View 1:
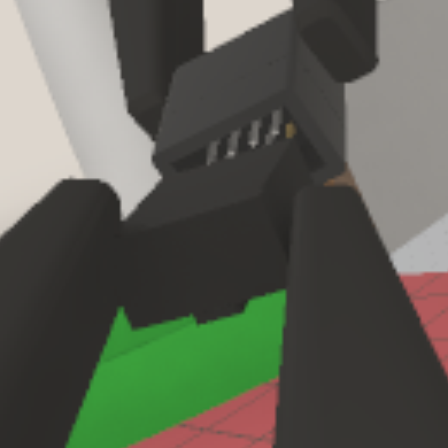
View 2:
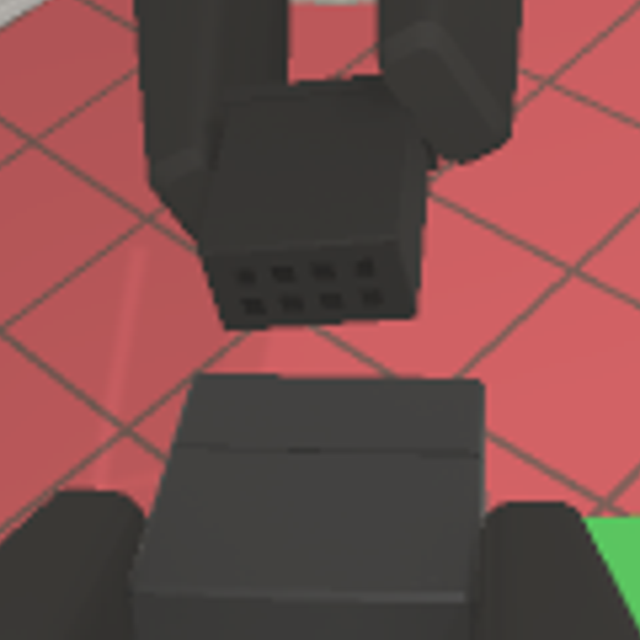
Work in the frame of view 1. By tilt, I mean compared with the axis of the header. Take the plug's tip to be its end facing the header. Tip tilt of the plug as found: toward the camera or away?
As found, the tip is tilted 11° away from the camera.
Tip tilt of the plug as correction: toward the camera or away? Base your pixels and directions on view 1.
As correction, the tip should be tilted 11° toward the camera.
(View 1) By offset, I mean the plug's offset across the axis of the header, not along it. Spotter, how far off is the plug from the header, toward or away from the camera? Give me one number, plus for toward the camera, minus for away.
+6.0 mm
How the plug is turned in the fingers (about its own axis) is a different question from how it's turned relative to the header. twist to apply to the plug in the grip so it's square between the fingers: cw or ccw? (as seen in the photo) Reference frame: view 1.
cw
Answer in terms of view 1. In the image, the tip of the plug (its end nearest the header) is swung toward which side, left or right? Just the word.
right
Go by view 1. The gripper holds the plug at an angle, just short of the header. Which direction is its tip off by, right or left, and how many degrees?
Right, 10 degrees
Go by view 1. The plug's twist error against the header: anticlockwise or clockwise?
The twist error is clockwise.
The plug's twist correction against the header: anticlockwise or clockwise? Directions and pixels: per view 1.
The twist correction is anticlockwise.
